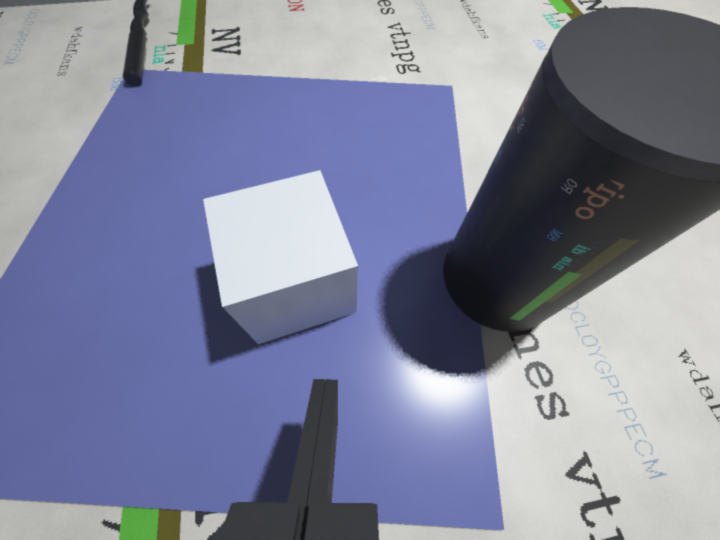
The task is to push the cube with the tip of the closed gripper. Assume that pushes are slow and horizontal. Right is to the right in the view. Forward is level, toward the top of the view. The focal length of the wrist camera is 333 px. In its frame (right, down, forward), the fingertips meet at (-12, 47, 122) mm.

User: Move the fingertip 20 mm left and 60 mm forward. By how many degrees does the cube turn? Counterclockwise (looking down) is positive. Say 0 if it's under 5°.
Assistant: 0

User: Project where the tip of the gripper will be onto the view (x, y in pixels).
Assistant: (287, 255)

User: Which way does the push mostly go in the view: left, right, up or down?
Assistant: up

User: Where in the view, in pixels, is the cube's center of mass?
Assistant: (287, 261)
